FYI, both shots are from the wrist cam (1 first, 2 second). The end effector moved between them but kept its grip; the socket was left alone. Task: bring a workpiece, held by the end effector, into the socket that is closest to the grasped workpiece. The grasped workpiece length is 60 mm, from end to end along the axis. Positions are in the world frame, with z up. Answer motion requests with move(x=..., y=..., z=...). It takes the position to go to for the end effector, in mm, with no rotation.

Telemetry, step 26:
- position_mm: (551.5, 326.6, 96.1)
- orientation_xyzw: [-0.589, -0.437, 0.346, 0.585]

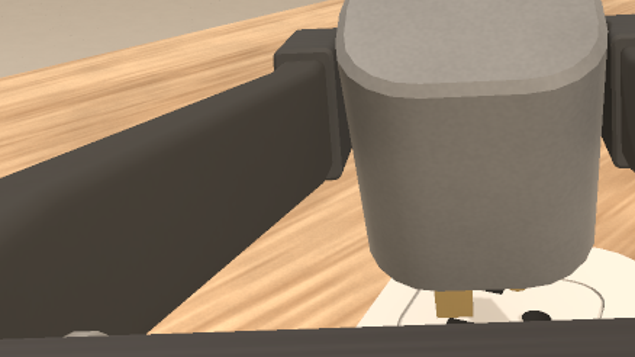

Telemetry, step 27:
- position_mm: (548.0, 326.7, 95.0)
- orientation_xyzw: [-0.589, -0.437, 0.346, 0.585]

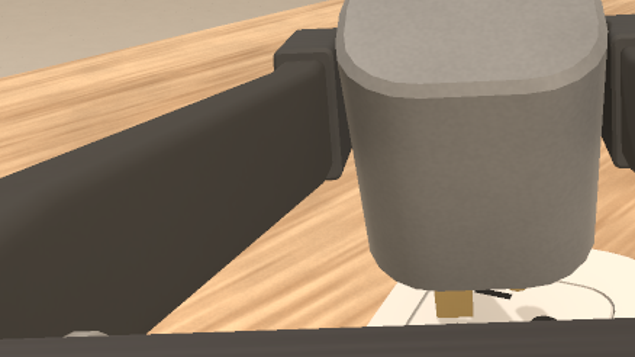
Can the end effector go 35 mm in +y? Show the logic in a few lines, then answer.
Now at (548.0, 326.7, 95.0)
Move by (0.0, 35.0, 0.0)
x: 548.0 + 0.0 = 548.0
y: 326.7 + 35.0 = 361.7
z: 95.0 + 0.0 = 95.0
Answer: move(x=548.0, y=361.7, z=95.0)
